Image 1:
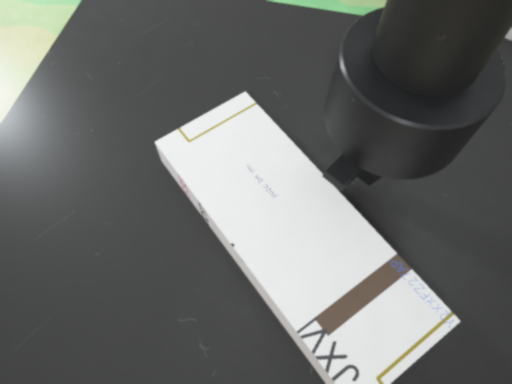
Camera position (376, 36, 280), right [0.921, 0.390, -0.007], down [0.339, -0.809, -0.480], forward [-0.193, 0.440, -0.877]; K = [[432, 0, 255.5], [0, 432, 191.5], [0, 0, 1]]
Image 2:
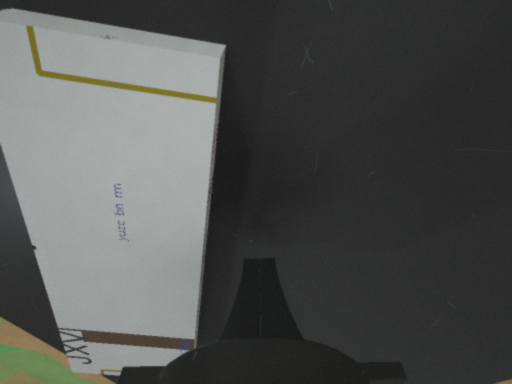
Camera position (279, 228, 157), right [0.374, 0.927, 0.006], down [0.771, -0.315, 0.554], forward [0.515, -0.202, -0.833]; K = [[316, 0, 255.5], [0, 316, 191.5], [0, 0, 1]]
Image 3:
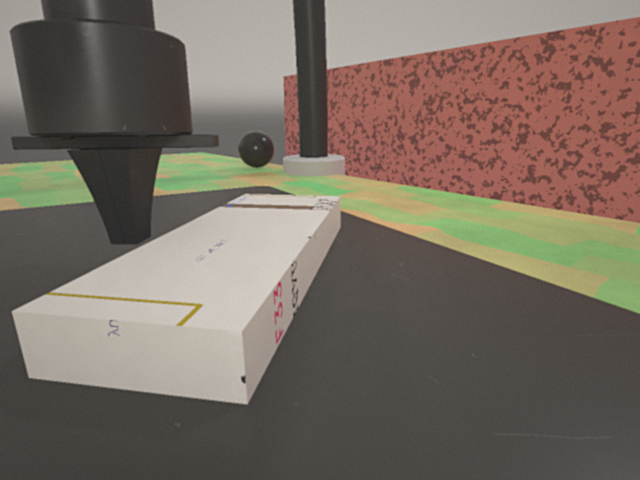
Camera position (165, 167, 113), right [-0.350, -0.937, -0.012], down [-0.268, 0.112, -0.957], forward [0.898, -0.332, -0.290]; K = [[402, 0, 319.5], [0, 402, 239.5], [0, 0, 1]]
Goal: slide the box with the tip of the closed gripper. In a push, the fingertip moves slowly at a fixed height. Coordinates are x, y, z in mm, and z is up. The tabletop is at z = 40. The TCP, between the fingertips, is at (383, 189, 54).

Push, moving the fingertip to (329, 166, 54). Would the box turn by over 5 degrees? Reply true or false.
true

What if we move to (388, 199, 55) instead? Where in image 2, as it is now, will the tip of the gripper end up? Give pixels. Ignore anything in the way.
(284, 269)

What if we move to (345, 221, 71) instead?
(306, 208)
